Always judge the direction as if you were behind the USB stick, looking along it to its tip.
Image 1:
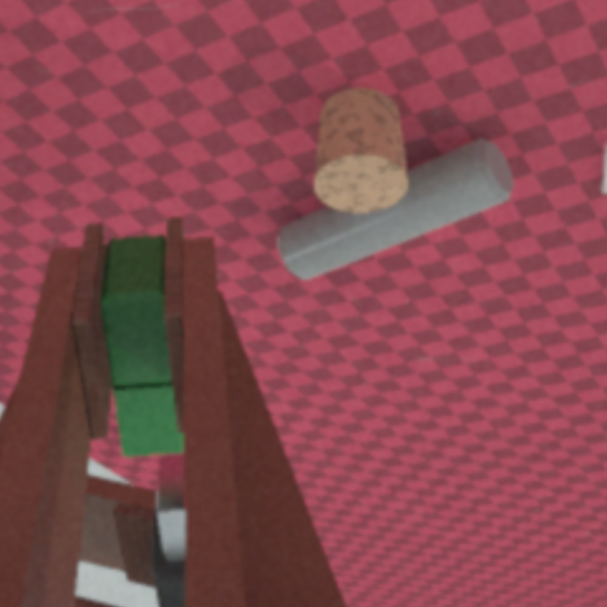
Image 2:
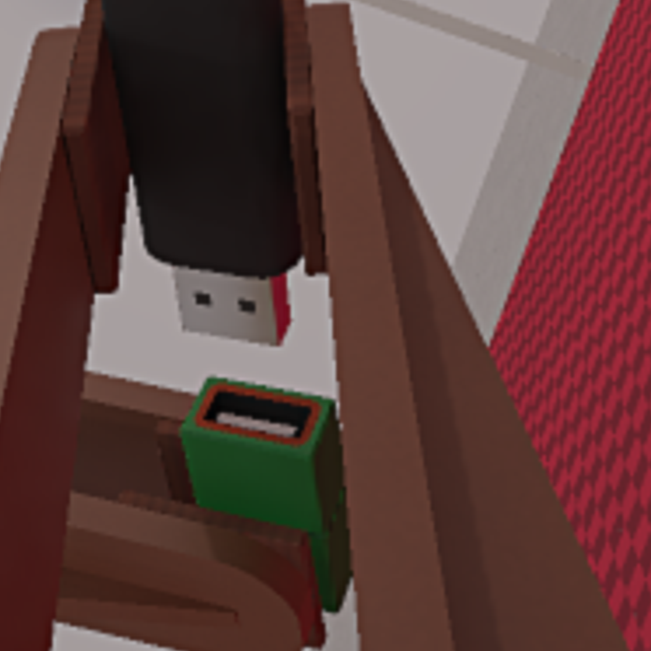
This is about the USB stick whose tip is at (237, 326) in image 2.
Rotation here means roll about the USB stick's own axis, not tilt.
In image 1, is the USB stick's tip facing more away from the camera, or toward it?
toward
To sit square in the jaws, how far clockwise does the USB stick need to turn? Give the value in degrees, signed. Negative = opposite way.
-20
